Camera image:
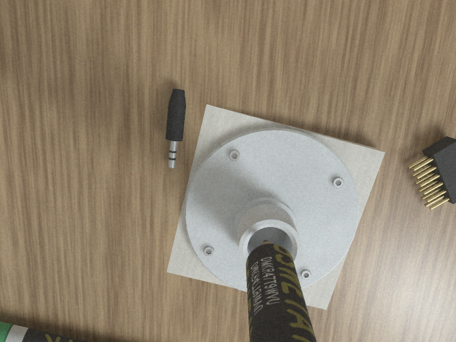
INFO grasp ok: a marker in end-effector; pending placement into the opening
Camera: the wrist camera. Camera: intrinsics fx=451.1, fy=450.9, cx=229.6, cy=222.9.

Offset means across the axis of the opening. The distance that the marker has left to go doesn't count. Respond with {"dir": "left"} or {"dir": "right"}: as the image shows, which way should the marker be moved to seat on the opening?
{"dir": "right"}

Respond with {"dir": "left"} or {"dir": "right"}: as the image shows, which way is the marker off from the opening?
{"dir": "left"}

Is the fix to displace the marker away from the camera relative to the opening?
Yes

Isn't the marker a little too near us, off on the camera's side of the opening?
Yes

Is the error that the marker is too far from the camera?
No
